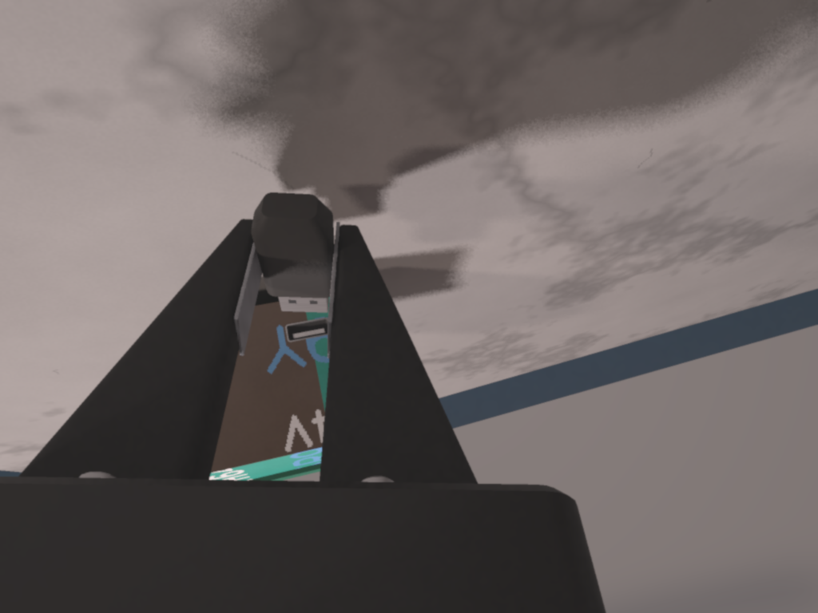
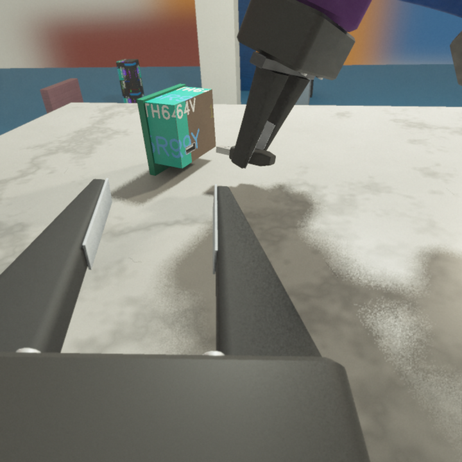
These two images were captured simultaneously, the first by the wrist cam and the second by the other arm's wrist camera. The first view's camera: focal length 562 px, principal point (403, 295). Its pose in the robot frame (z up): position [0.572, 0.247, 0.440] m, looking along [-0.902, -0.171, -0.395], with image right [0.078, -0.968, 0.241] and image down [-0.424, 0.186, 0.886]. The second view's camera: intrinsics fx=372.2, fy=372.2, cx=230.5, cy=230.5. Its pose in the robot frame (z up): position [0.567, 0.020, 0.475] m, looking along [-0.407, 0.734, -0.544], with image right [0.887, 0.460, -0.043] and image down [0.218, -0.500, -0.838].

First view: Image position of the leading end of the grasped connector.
(305, 304)

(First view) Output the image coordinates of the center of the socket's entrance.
(308, 329)

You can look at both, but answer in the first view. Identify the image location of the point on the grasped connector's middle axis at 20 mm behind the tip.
(299, 264)

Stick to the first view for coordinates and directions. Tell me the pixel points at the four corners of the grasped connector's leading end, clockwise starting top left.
(283, 296), (328, 298), (327, 313), (281, 311)

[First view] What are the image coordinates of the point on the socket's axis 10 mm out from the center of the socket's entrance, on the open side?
(306, 316)

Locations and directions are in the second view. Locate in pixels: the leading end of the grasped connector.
(219, 148)

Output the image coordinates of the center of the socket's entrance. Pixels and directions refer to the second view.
(190, 148)

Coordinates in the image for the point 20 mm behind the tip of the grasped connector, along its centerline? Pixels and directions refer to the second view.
(244, 154)

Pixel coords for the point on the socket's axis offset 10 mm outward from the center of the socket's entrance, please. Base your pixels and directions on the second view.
(201, 150)

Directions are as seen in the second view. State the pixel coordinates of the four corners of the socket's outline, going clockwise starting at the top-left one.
(185, 147), (194, 142), (195, 148), (186, 154)

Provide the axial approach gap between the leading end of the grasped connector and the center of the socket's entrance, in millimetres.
26

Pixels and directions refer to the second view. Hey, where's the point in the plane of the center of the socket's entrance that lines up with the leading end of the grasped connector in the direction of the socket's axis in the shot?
(190, 143)

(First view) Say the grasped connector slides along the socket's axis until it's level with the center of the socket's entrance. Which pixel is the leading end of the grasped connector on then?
(310, 340)

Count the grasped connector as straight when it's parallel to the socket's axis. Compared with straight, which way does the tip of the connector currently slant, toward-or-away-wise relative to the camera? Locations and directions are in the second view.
Toward the camera

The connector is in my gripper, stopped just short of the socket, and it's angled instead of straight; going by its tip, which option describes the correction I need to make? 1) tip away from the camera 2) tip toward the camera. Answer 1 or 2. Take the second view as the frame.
1

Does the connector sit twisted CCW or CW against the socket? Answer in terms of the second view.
It sits twisted 14° CW.

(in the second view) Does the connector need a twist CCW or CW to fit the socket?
It needs a 14° twist CCW.

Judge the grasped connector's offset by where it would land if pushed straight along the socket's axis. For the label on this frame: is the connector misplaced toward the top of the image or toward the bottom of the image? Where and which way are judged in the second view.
Top

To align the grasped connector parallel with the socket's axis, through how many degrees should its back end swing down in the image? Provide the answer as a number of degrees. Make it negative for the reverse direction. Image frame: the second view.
-3

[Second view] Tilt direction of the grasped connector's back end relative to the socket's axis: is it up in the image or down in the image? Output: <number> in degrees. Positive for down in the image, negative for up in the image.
3
